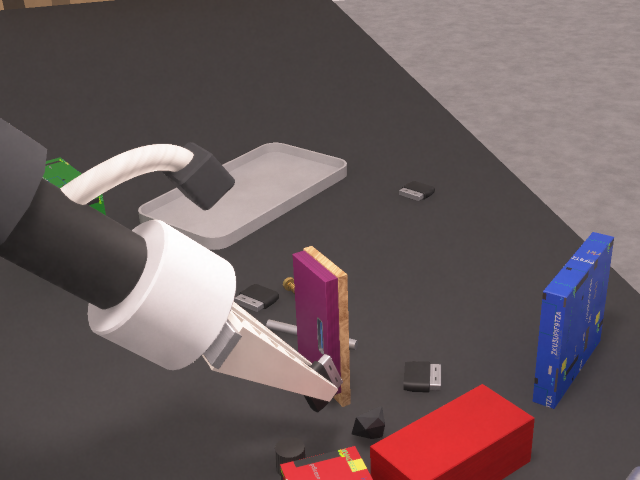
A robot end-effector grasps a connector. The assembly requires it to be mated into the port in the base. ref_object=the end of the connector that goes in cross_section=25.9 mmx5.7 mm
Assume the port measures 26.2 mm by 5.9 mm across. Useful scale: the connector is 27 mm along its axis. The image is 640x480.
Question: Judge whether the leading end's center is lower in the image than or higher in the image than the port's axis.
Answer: Lower
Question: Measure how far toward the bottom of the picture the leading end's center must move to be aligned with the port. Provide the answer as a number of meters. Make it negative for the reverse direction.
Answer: -0.0231
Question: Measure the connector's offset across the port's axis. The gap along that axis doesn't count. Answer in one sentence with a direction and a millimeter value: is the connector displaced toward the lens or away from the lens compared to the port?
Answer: It is displaced 28.5 mm toward the lens.
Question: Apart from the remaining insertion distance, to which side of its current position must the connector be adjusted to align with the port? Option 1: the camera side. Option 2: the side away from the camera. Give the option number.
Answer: 2
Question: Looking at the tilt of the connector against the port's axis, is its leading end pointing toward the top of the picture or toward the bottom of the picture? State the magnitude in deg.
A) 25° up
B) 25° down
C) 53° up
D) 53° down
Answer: A
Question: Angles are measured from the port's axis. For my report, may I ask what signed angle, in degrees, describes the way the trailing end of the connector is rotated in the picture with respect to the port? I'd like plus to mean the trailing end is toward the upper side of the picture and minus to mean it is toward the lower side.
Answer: -25°
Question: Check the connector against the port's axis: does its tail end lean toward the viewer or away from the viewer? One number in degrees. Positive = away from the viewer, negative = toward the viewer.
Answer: -1
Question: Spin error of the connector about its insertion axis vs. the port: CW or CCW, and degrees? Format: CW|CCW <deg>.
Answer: CCW 5
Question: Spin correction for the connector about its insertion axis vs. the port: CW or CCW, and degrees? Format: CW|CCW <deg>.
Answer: CW 5
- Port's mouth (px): (320, 336)
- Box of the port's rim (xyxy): [317, 318, 323, 353]
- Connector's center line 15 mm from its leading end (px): (319, 384)
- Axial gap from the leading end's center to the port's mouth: 0.0111 m
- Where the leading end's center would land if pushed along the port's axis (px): (348, 362)
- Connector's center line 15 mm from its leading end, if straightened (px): (313, 375)
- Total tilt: 25°
